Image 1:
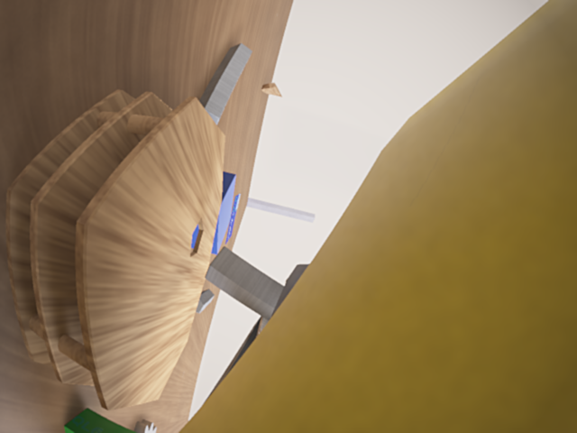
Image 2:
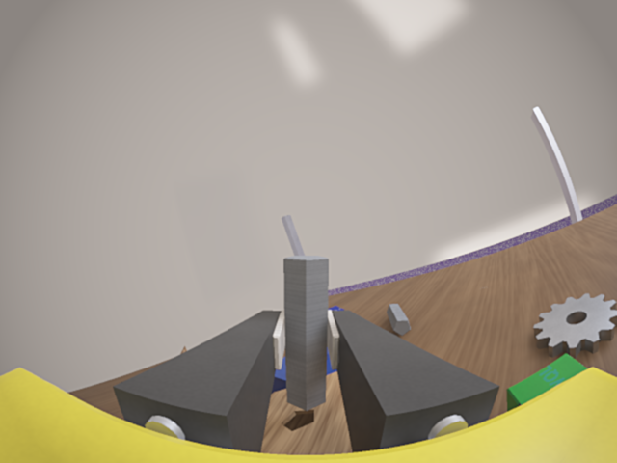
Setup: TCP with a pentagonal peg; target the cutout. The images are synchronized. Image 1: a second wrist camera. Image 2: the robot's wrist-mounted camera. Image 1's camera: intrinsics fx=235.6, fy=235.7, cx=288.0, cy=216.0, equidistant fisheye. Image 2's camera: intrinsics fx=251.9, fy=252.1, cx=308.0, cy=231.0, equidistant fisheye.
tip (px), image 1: (215,260)
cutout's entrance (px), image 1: (197,238)
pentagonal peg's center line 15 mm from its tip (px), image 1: (244,281)
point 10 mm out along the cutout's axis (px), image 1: (219,244)
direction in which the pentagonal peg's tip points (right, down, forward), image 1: [-0.83, -0.56, 0.00]
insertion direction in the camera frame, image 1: [-0.97, -0.24, -0.10]
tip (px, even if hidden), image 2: (306,399)
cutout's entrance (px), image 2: (298,419)
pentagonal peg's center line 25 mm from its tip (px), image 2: (306,352)
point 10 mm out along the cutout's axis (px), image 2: (291,403)
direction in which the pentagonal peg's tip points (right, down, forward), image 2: [0.00, 1.00, -0.02]
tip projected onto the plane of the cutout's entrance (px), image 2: (313,416)
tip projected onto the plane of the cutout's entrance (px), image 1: (193,254)
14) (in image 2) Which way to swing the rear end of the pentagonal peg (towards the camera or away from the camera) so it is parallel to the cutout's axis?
away
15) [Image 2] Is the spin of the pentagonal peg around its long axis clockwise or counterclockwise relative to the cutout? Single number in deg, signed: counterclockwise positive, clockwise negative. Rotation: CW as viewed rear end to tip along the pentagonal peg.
18
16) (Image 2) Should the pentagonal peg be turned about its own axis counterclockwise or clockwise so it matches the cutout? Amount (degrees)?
18 degrees clockwise
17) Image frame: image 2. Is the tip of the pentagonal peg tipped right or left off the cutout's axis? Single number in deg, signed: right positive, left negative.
-18
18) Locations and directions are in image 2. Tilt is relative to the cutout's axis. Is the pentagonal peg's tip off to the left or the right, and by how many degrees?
The left, 18°
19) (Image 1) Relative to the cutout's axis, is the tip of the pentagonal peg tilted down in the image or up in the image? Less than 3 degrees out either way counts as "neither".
up
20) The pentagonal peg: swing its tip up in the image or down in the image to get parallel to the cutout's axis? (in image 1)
down
